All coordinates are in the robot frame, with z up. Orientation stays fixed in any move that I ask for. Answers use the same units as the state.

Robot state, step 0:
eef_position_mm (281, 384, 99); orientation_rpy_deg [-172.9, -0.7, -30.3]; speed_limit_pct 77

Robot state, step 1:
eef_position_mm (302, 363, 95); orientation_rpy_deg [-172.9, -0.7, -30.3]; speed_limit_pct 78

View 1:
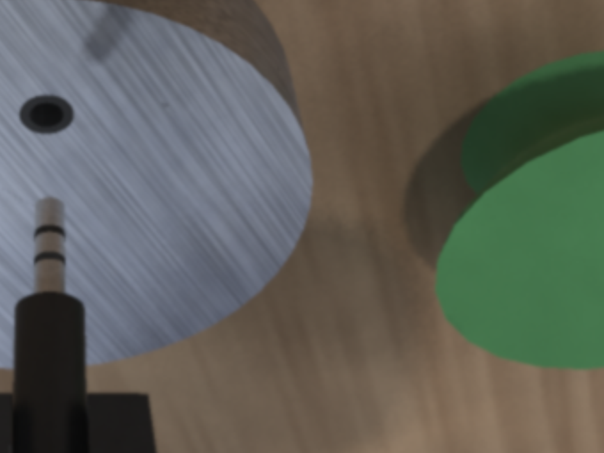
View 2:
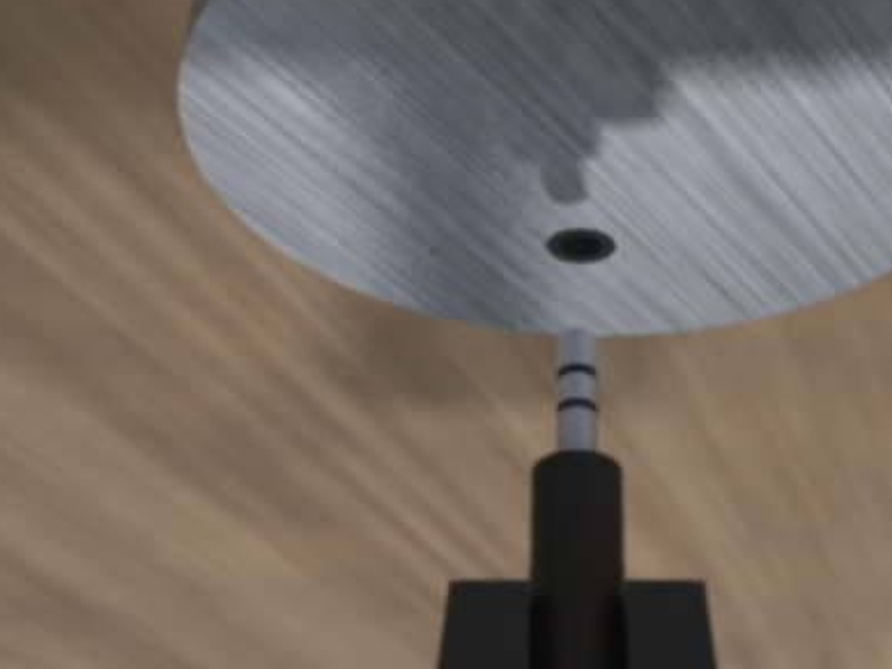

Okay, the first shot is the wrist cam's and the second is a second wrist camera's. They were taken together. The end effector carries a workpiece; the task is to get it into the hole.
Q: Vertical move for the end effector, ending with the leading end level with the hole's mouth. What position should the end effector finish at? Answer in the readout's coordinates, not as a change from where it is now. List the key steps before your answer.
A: Now at (302, 363, 95)
Move by (0, 0, -11)
x: 302 + 0 = 302
y: 363 + 0 = 363
z: 95 - 11 = 84
So: (302, 363, 84)
